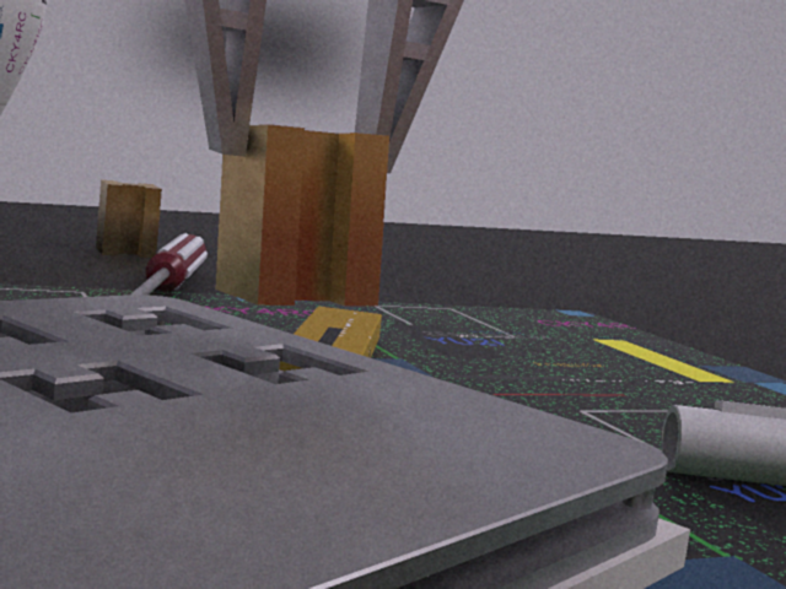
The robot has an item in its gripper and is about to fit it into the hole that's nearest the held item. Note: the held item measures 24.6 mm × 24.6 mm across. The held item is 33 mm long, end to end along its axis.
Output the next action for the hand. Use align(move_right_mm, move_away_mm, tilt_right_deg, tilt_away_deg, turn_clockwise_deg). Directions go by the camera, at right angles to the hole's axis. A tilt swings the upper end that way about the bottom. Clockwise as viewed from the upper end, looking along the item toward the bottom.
align(-1.6, 6.9, 3, -3, -21)
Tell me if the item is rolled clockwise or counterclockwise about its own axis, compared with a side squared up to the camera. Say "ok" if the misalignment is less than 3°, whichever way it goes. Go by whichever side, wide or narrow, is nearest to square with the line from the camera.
counterclockwise
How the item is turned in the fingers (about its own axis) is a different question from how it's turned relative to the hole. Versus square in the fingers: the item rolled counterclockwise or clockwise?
counterclockwise
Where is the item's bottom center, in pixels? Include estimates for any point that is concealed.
(294, 297)
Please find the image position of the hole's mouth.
(279, 362)
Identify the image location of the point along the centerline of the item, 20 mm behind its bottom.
(300, 196)
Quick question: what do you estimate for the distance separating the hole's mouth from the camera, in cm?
21.4 cm
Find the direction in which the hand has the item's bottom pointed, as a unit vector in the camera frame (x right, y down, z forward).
[-0.07, 0.99, 0.10]
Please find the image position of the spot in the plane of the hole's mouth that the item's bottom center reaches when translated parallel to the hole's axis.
(287, 371)
